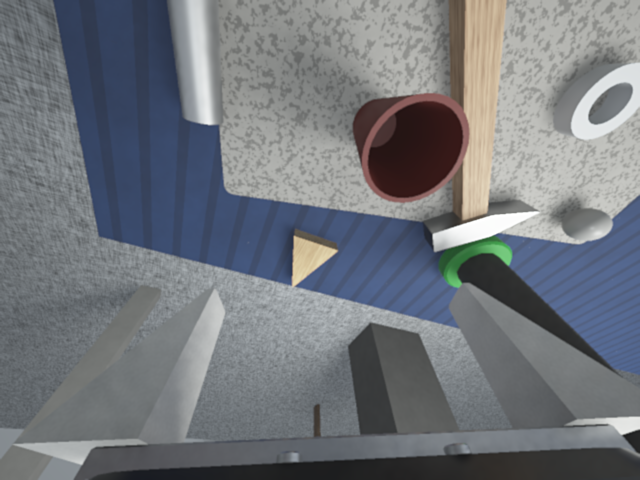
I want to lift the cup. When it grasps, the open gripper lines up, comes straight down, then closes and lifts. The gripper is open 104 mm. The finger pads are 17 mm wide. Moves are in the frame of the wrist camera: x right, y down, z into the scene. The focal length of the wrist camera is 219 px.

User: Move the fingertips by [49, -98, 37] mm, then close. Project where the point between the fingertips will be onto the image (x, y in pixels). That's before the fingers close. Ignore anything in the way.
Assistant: [414, 120]

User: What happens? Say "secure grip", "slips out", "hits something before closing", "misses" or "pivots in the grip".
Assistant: secure grip
